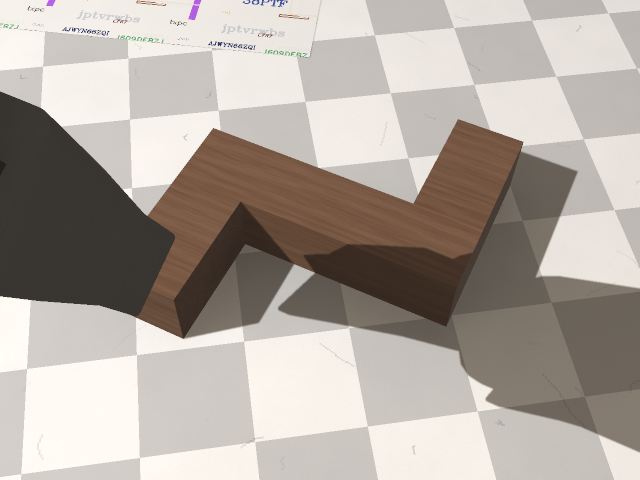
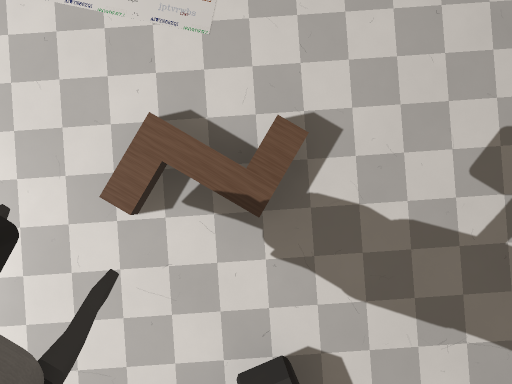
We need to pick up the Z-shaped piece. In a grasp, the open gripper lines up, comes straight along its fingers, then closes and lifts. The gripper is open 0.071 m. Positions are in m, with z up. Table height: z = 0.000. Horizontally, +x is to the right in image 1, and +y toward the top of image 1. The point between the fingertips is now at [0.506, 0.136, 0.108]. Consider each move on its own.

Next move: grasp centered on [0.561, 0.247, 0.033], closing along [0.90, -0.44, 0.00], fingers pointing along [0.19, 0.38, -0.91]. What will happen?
The fingers miss it, and close on air.

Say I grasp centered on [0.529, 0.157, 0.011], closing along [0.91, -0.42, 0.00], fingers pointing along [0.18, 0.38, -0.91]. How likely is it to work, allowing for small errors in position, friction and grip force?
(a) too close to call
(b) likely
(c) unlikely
b

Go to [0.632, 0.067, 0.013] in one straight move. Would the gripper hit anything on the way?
Yes

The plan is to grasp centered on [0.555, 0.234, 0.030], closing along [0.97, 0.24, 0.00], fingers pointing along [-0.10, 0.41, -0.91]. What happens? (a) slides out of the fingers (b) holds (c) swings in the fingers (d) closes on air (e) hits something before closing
a

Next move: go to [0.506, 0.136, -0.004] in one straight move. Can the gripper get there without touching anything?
No

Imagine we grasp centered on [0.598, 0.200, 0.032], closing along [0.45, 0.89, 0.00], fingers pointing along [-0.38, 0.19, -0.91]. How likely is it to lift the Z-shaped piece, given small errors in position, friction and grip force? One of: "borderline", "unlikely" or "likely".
borderline

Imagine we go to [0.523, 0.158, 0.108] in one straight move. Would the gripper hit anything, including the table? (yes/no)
no

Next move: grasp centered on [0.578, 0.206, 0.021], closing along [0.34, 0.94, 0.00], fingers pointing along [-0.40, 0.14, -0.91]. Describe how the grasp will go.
It's held firmly, and lifts cleanly.

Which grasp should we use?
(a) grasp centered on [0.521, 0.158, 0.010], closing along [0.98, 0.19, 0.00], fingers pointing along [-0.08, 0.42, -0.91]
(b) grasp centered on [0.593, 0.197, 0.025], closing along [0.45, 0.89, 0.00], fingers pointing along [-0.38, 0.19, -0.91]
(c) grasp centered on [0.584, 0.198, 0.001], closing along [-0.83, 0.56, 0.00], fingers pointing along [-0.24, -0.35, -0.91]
(b)

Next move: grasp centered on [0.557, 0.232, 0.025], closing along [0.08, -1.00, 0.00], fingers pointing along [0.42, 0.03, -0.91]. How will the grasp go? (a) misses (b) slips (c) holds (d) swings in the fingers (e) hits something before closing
e

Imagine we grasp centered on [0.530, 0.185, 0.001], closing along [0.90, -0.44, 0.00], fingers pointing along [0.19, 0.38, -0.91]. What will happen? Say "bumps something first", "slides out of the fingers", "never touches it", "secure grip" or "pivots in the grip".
bumps something first
